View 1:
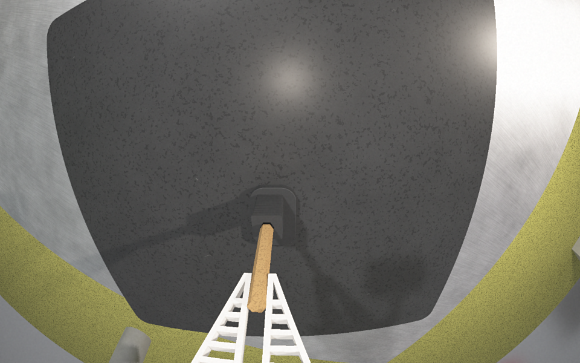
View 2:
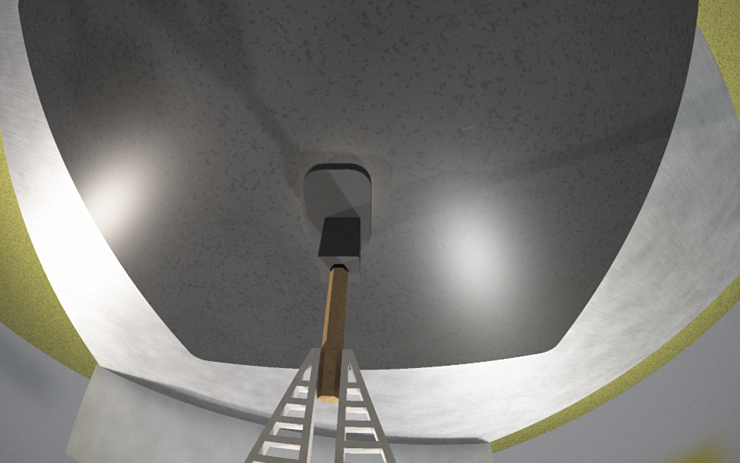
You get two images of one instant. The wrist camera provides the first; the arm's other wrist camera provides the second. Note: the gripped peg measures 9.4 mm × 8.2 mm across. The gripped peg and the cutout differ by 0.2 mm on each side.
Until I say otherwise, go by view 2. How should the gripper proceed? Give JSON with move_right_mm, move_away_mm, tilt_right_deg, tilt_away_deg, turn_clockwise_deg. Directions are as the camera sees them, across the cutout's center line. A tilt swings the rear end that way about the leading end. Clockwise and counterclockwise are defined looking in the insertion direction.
{"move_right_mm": -0.1, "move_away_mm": -0.1, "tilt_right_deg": 0, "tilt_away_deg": 0, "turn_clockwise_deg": 0}

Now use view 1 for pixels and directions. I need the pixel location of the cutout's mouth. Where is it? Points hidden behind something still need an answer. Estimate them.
[267, 227]

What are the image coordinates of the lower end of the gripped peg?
[266, 229]

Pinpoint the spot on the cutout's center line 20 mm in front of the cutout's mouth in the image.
[264, 245]

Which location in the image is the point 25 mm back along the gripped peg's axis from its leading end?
[263, 252]

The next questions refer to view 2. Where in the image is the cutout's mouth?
[339, 270]

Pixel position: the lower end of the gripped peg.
[339, 273]

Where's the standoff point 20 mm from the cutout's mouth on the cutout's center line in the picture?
[336, 300]

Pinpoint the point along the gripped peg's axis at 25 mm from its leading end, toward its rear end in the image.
[335, 312]

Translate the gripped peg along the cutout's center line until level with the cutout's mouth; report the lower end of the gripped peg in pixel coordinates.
[339, 270]

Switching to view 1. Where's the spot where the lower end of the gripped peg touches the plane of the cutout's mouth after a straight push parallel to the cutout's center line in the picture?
[267, 227]
